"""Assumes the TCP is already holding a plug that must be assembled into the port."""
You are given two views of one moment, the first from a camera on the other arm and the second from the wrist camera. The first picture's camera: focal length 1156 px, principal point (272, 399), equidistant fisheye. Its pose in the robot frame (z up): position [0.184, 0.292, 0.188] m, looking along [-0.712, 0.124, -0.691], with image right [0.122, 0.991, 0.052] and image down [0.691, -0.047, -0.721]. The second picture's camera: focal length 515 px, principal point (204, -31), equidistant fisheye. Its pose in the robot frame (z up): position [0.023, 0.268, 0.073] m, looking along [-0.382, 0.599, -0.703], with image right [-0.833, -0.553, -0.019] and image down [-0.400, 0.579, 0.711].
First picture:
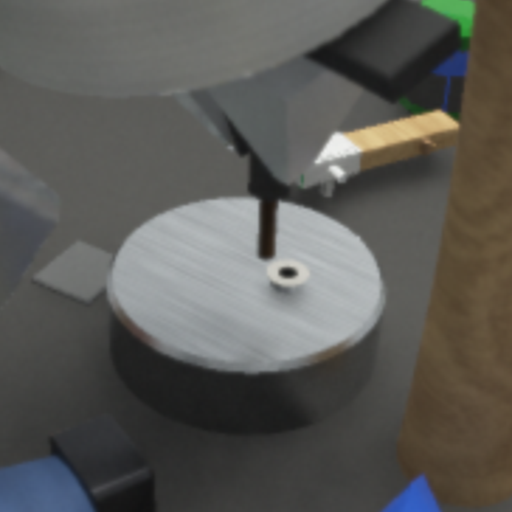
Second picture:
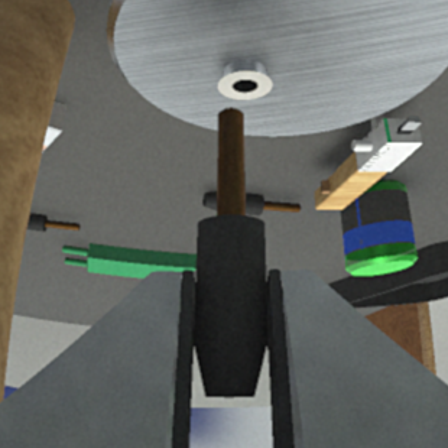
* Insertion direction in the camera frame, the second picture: [0.02, -0.71, 0.70]
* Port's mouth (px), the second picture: (245, 85)
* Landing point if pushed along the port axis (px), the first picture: (263, 295)
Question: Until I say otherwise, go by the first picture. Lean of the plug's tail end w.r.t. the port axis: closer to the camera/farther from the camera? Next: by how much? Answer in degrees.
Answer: Closer, 1°
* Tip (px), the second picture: (230, 111)
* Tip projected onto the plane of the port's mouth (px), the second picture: (230, 53)
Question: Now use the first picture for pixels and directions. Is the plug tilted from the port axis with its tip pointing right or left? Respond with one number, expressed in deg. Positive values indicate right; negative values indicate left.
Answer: 1
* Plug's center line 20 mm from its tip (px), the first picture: (269, 182)
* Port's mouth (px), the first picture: (287, 272)
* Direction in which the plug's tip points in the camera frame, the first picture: [-0.04, 0.71, 0.70]
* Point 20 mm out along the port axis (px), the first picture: (293, 201)
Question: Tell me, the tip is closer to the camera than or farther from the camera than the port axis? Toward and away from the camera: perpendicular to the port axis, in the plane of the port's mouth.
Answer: Closer
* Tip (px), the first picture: (266, 257)
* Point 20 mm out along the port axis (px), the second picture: (248, 190)
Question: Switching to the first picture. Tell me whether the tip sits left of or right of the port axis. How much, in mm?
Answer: Left, 5 mm
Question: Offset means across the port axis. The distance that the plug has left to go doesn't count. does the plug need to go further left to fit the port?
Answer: no
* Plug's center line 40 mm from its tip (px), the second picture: (230, 385)
